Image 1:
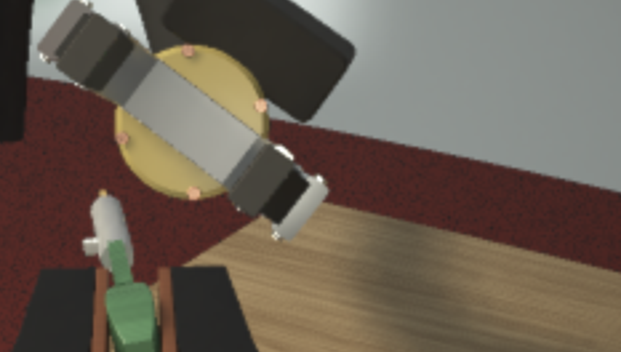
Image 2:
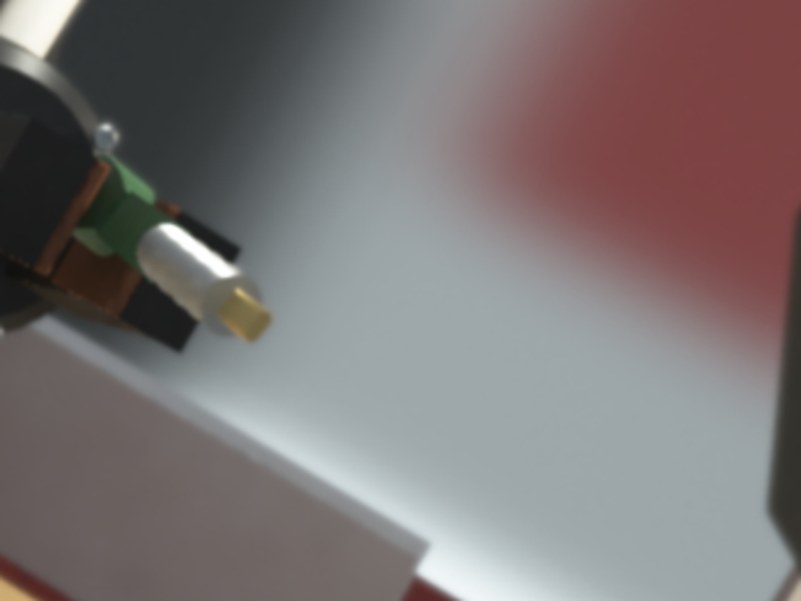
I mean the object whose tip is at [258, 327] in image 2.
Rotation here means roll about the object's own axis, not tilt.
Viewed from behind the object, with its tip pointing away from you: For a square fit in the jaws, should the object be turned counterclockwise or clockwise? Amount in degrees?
Clockwise, 8°
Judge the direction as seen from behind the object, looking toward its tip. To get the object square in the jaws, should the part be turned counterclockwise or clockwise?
Clockwise
